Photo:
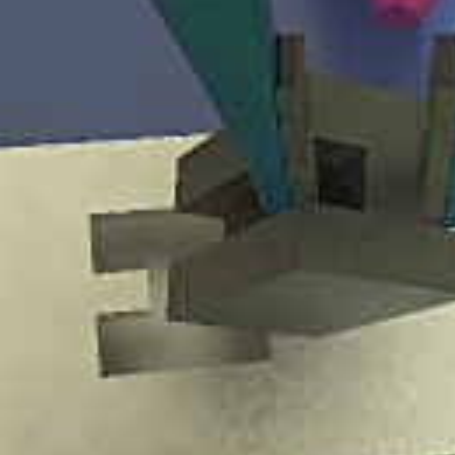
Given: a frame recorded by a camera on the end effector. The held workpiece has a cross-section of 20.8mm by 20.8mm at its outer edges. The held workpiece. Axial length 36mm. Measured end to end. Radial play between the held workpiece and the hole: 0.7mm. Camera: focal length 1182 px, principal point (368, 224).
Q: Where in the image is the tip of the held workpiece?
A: (247, 249)

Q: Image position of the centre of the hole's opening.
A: (180, 286)

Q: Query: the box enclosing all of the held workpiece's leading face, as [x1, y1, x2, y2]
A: [167, 158, 321, 338]

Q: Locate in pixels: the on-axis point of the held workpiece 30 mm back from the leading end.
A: (366, 197)

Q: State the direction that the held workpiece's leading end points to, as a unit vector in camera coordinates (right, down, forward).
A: [-0.51, 0.21, 0.83]

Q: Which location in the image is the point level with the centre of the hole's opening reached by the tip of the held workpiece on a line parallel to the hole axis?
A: (244, 265)

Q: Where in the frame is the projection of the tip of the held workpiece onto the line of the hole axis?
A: (180, 271)

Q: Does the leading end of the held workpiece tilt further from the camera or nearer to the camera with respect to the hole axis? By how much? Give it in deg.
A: further, 4°

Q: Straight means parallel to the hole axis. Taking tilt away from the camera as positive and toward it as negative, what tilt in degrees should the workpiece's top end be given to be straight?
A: +4°

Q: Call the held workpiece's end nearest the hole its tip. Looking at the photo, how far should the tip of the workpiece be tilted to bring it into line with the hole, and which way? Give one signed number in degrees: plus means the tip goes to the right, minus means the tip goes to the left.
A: 22°

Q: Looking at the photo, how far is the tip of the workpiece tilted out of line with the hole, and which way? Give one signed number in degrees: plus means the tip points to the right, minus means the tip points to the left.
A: -22°

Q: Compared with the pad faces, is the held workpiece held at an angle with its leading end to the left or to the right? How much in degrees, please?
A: left, 31°

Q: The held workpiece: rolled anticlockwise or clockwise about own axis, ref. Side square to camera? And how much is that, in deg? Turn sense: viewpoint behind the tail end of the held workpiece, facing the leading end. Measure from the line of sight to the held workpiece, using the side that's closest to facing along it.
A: clockwise, 30°

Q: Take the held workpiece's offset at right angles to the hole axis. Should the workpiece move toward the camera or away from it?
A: toward

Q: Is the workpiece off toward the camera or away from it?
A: away

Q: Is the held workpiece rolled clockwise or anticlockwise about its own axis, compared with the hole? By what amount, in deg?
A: clockwise, 8°
